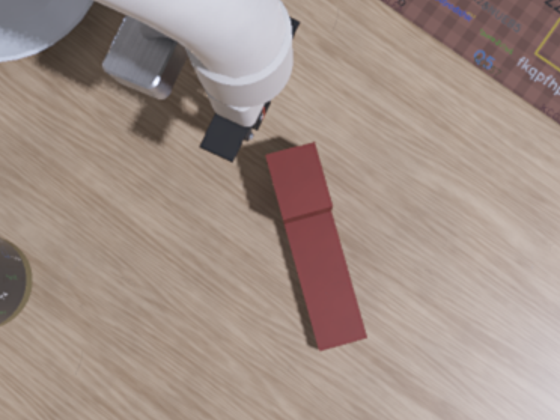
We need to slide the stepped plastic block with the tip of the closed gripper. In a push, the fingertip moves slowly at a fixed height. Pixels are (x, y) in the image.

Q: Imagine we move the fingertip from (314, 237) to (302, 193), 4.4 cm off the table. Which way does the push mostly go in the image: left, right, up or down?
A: up

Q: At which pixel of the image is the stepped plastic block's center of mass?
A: (309, 223)

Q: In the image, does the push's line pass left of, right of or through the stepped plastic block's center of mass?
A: Through it

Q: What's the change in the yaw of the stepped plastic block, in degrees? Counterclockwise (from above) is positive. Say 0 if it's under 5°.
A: 0
